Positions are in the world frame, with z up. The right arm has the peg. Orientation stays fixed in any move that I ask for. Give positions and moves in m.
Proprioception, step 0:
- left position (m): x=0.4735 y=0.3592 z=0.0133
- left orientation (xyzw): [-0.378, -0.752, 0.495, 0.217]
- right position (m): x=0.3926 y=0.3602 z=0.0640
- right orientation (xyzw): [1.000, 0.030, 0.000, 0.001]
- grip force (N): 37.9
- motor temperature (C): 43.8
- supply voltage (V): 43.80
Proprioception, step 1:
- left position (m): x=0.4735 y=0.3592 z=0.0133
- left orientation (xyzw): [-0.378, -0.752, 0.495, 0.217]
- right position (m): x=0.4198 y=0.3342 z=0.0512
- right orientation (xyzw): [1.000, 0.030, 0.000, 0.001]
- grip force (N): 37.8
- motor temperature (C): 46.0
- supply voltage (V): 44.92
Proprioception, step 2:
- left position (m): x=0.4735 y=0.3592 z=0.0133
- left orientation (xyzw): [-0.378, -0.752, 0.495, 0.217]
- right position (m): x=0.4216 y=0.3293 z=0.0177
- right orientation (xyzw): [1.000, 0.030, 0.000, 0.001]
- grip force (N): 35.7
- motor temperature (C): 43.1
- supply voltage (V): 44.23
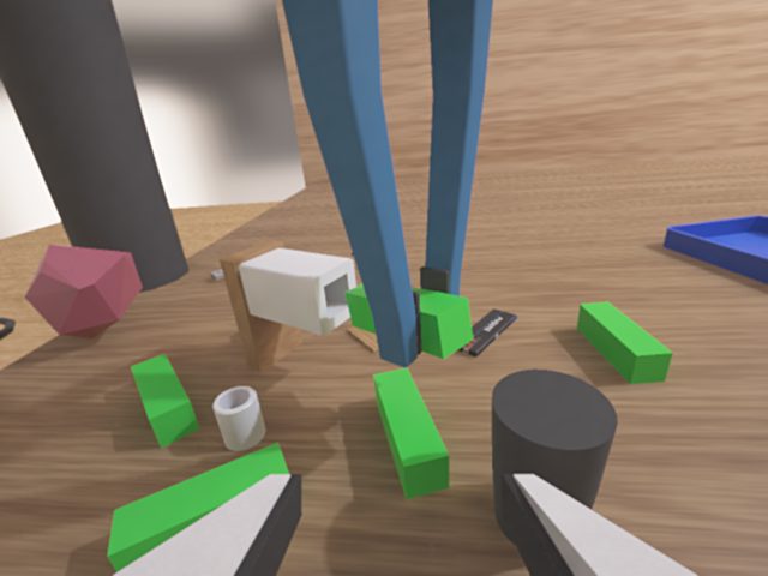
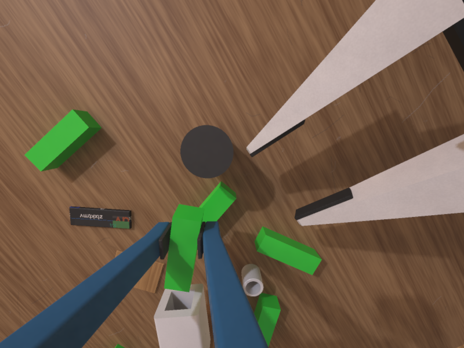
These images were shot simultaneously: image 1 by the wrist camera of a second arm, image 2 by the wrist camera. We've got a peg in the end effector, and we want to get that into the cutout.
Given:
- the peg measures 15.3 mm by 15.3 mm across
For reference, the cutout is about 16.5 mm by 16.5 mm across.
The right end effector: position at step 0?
x=0.3926 y=0.3602 z=0.0640
